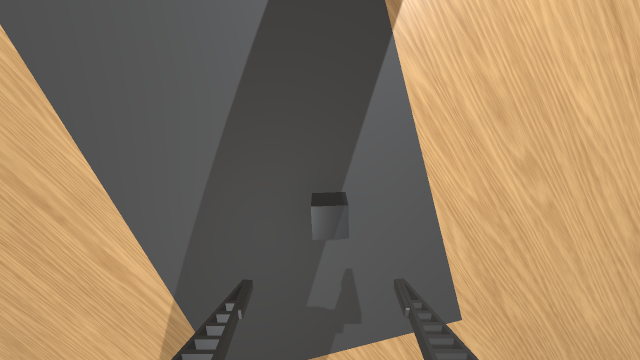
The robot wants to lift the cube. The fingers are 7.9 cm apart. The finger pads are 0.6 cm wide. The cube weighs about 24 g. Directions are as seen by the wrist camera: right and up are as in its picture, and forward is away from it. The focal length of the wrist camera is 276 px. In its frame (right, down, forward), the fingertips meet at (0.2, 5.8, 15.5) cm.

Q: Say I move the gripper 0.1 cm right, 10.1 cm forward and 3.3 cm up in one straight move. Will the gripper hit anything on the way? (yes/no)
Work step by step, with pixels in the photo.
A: Path of the gripper's tip: (323, 283) to (322, 206)
Height above the table: 10.0 cm to -0.6 cm
After 10.0 cm, a finger hits the table at (366, 211).
Answer: yes

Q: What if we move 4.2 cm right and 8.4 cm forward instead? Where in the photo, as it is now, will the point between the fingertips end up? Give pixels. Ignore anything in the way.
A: (370, 247)

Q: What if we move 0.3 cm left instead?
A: (318, 283)

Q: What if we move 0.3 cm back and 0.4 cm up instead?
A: (323, 278)

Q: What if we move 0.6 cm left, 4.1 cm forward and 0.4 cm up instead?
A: (313, 256)
